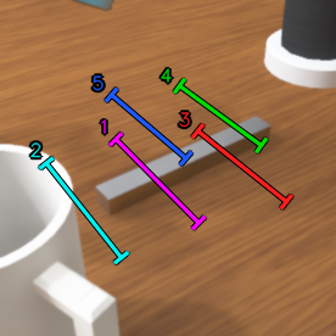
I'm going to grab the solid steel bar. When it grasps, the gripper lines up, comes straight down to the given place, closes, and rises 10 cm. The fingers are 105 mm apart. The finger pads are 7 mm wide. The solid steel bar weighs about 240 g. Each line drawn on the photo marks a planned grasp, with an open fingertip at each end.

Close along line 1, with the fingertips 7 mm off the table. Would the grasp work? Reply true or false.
true
